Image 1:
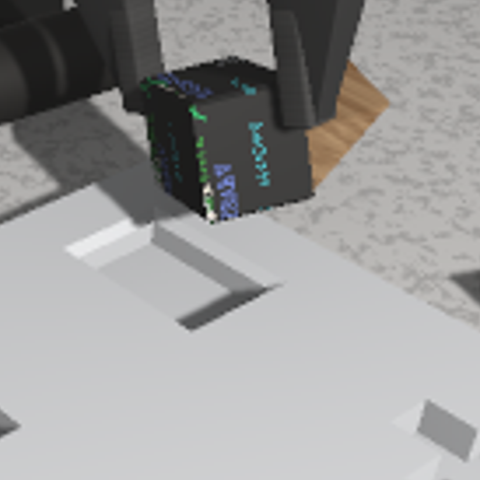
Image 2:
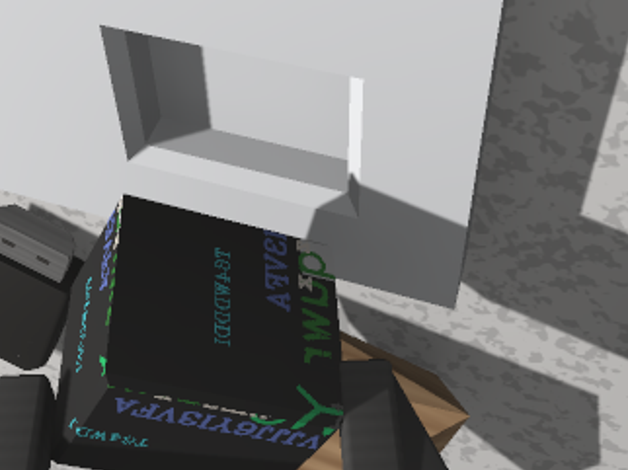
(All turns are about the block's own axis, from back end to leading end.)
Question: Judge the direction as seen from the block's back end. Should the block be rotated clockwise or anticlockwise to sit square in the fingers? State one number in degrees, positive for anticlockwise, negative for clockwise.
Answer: 26.6

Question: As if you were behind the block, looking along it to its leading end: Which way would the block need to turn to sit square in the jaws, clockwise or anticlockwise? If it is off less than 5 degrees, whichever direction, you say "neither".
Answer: anticlockwise
